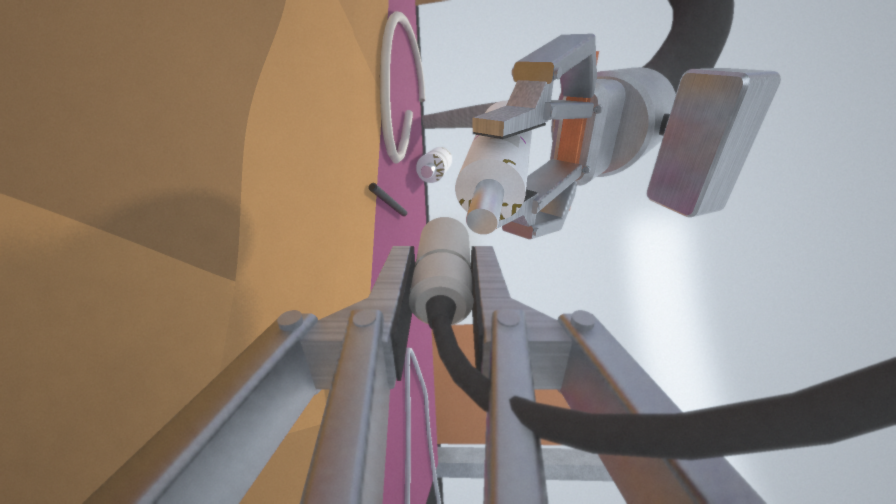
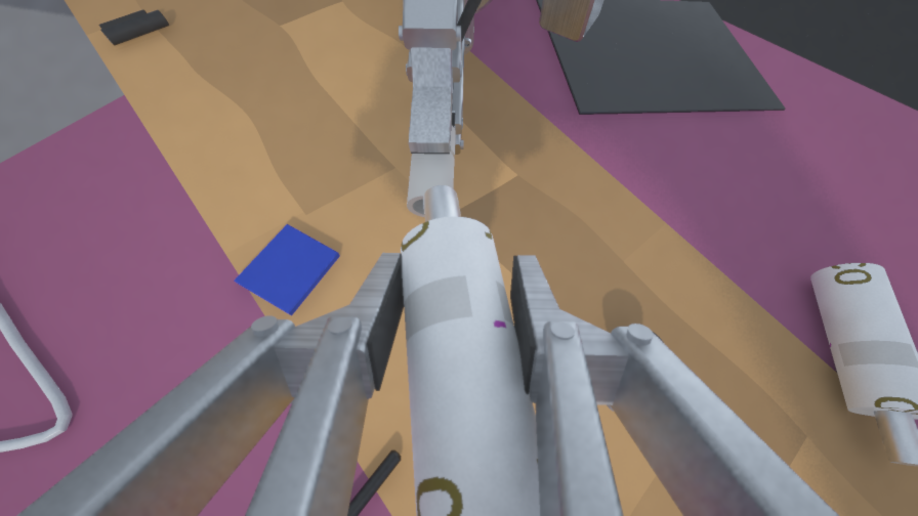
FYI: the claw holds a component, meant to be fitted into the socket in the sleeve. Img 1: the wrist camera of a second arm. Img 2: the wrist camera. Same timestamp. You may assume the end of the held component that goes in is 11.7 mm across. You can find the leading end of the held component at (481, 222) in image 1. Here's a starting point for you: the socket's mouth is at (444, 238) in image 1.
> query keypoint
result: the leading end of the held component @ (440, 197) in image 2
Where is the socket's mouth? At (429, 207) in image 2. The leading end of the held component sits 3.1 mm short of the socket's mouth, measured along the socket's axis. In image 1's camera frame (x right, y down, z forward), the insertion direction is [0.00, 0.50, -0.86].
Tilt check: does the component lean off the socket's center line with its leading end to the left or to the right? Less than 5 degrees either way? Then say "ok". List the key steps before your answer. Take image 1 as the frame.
Leading end at (481, 222)
50 mm back along its center line: (497, 159)
If it were straight, that would be at (474, 176)
The difference has a component of 22.9 px to the right
At about 2.13 px/mm, that's 22.9 / 2.13 = 10.8 mm
Its back end leans asin(10.8 / 50) = 12° that way, so its leading end points to the left
=> left
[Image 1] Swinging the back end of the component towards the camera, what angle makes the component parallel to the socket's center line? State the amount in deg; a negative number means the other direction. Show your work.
Leading end at (481, 222)
50 mm back along its center line: (497, 159)
If it were straight, that would be at (474, 176)
The difference has a component of 17.3 px nearer to the camera
At about 2.09 px/mm, that's 17.3 / 2.09 = 8.3 mm
Its back end leans asin(8.3 / 50) = 10° that way, so its leading end points further from the camera
=> -10
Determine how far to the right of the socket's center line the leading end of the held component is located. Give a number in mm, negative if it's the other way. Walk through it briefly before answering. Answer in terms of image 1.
Leading end at (481, 222), socket at (444, 238)
Gap along the axis ≈ 3.1 mm
Pushed straight in, it lands at (482, 225)
Its miss has a component of 38.0 px to the right
Scale that way ≈ 2.88 px/mm
Offset = 38.0 / 2.88 = 13.2 mm
=> 13.2
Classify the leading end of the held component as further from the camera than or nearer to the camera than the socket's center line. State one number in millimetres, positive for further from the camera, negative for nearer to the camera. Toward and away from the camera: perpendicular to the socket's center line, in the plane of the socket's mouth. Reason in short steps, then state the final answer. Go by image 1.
Image 1: leading end at (481, 222), socket at (444, 238)
Image 2: leading end at (440, 197), socket at (429, 207)
Let g be the gap along the axis, d the offset away from image 1's camera, and s the offset to the right in image 1
s ≈ 13.2 mm
In image 1 it looks 6.7 mm out along the axis: 0.48 g - 0.87 d + 0.1 s = 6.7
In image 2 it looks -3.8 mm out along the axis: 0.88 g + 0.04 d - 0.48 s = -3.8
Solving: g = 3.1 mm, d = -4.5 mm
=> -4.5
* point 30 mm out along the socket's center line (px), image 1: (446, 205)
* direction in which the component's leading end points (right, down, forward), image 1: [-0.21, 0.64, -0.74]
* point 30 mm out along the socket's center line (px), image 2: (424, 284)
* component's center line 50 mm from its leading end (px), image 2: (461, 338)
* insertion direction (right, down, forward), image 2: [0.02, -0.93, 0.36]
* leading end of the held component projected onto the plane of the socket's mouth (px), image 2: (440, 189)
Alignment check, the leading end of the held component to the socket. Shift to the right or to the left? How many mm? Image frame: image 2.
left, 3.4 mm
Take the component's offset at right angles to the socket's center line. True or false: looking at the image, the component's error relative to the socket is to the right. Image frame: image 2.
True
